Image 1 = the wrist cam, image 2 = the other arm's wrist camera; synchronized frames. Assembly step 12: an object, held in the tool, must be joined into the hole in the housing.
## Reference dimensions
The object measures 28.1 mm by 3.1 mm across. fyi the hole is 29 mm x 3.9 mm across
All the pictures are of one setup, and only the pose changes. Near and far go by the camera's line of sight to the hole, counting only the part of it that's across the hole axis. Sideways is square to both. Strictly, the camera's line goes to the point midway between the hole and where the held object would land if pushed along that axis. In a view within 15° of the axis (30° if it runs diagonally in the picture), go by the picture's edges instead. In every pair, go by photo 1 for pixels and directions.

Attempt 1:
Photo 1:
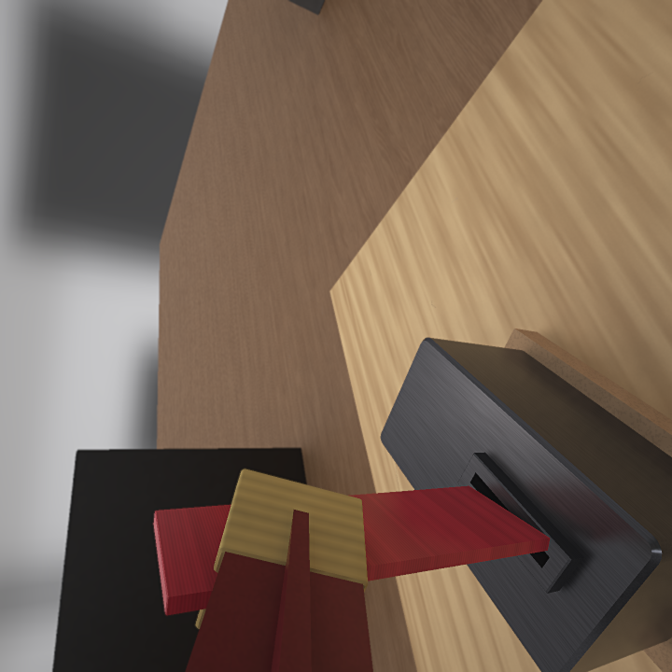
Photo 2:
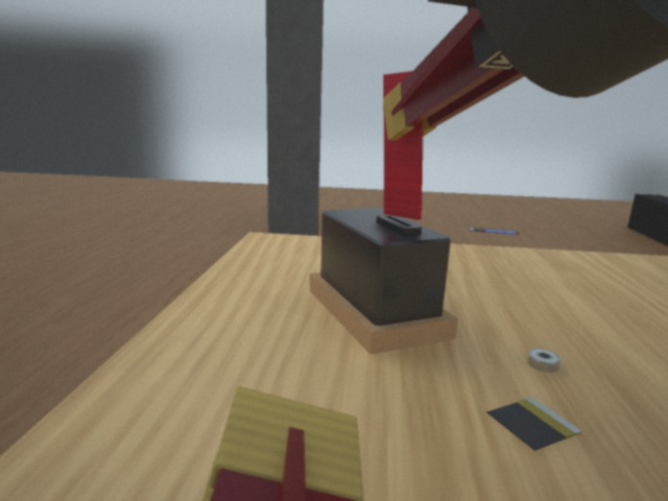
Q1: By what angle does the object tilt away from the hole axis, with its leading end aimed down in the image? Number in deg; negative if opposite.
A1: -0.3
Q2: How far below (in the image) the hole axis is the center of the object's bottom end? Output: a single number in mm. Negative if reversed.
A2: -0.4
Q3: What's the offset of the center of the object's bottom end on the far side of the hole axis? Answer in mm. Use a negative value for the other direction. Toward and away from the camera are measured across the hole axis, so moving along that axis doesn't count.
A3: -2.3
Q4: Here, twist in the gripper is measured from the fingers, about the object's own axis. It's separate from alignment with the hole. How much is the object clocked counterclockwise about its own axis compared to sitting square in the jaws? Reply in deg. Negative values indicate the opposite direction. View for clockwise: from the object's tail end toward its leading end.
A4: 19.9
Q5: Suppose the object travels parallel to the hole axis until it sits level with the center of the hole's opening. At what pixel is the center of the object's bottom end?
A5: [512, 514]

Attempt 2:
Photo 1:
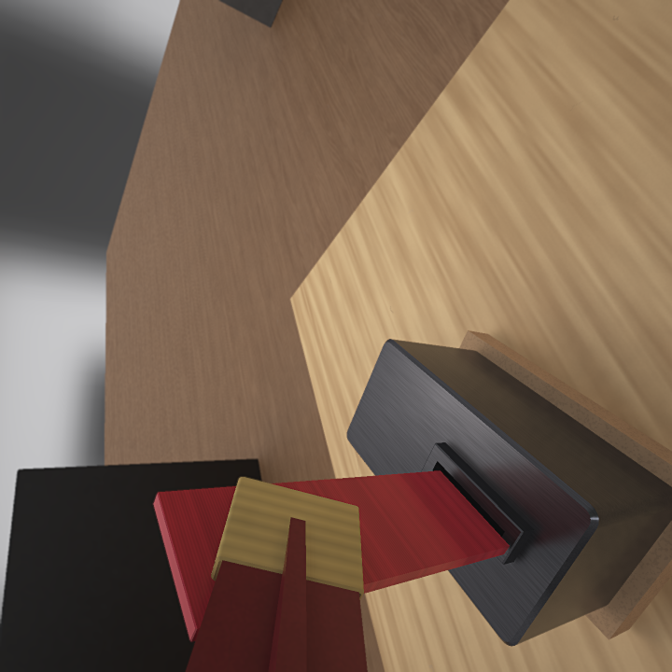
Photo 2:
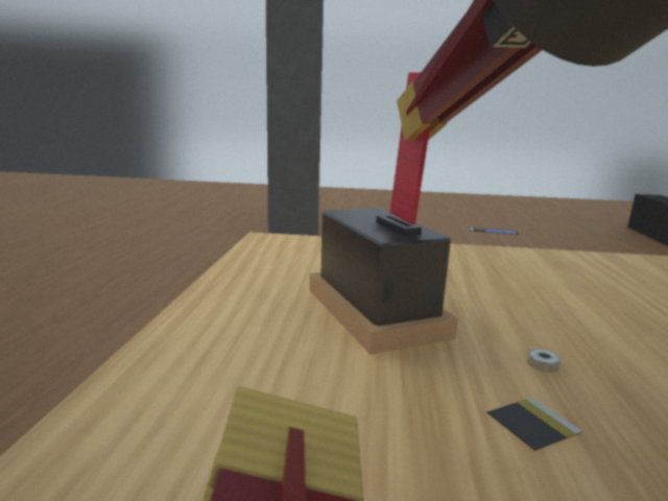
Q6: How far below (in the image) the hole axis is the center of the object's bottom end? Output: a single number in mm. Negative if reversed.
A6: 3.1
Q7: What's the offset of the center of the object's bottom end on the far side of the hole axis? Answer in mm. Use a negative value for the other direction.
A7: -2.8
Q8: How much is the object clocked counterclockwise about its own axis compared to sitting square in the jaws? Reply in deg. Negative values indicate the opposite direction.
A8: -0.2
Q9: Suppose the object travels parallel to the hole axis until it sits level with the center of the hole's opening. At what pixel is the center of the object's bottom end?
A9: [475, 508]

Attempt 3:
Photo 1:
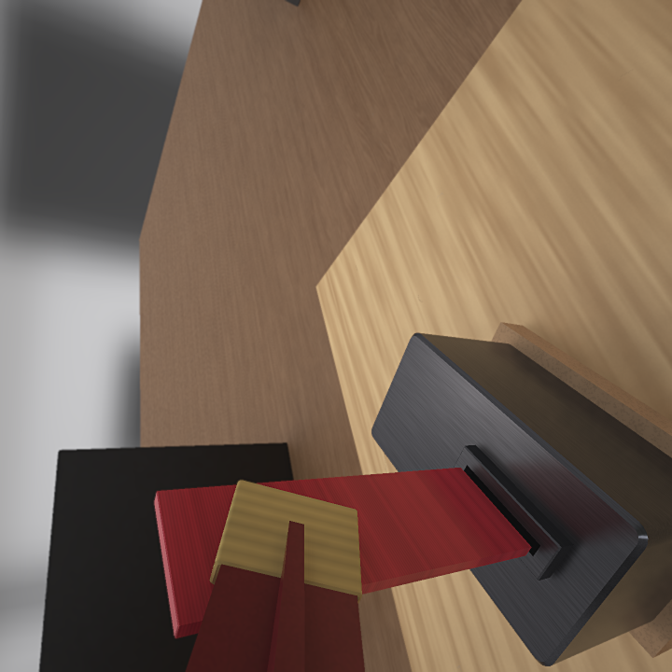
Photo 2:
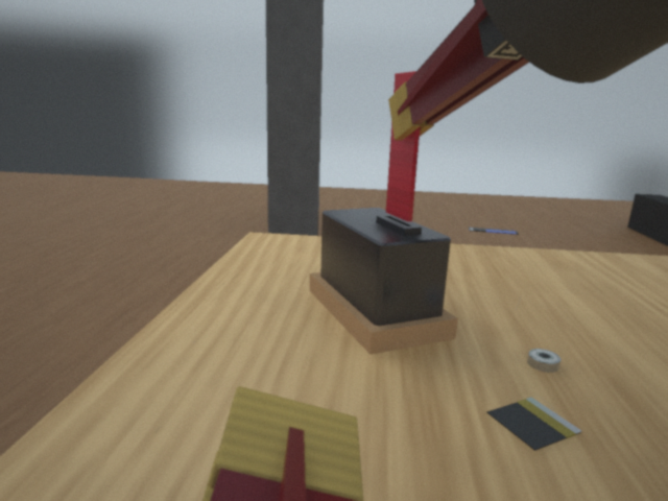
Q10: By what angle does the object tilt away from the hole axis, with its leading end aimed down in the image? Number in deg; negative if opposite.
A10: 0.0
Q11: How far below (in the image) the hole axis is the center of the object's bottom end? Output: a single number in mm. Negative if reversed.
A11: 0.0
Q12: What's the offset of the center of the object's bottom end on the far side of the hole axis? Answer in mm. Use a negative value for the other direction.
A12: 0.0
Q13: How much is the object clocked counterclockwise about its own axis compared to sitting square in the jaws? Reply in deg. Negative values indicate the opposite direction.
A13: 0.0
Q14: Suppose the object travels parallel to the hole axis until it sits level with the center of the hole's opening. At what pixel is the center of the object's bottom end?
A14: [497, 506]

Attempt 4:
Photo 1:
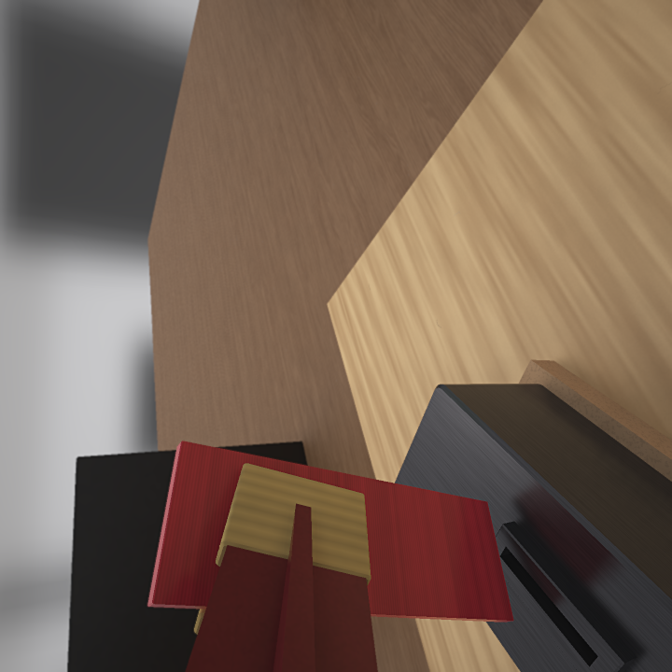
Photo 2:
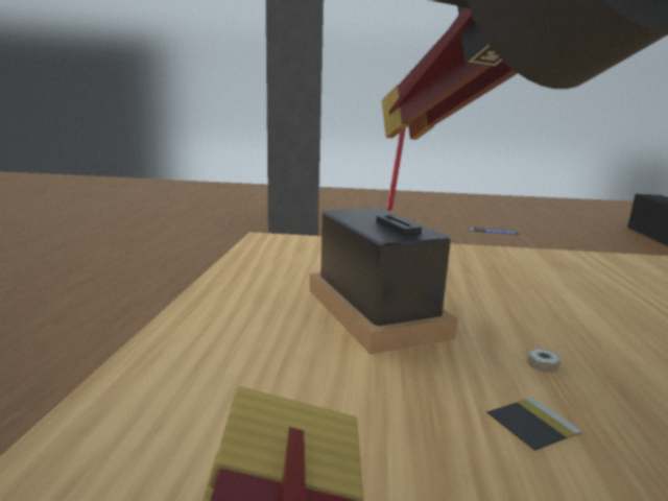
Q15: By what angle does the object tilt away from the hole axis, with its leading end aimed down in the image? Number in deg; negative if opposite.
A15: 13.2
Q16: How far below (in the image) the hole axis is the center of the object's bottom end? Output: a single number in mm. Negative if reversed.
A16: -11.8
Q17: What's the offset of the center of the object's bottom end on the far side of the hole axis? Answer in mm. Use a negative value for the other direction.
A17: 5.2
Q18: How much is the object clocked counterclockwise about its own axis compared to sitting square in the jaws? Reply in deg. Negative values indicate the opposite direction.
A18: -27.8
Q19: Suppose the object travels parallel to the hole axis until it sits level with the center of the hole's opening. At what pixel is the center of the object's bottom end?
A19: [507, 555]
